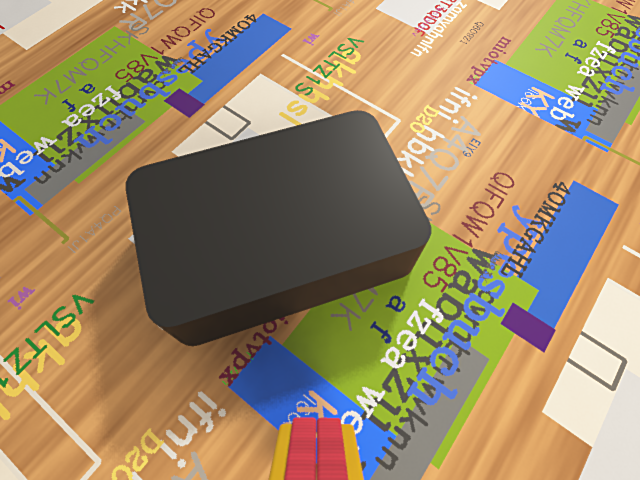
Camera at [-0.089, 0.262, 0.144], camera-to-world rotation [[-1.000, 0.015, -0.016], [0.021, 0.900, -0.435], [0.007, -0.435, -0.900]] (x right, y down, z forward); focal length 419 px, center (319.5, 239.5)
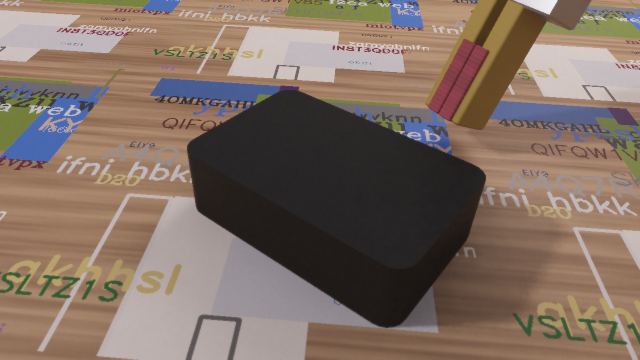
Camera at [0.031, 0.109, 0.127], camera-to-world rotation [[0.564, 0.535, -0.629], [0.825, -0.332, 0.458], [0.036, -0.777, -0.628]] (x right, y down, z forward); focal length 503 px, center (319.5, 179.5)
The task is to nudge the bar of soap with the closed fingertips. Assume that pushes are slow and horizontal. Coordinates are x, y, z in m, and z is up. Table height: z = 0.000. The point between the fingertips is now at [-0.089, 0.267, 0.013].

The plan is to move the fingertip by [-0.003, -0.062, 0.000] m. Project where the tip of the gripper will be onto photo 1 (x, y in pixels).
[321, 253]

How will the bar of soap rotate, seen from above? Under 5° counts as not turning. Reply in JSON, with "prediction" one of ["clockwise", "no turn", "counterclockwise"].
{"prediction": "counterclockwise"}
